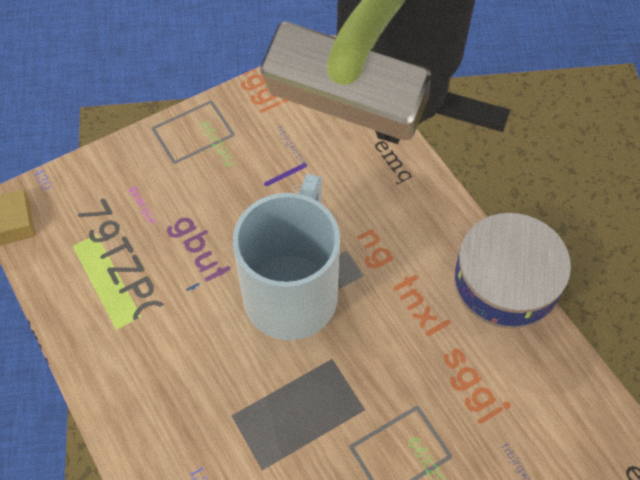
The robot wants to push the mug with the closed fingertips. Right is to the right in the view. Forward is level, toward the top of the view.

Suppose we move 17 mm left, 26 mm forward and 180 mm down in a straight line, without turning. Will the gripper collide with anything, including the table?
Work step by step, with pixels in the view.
Path of the gripper's tip: (388, 138) to (349, 246)
Height above the table: 203 mm to 24 mm
After 156 mm, the body of the gripper hits the mug at (302, 195).
Answer: Yes.
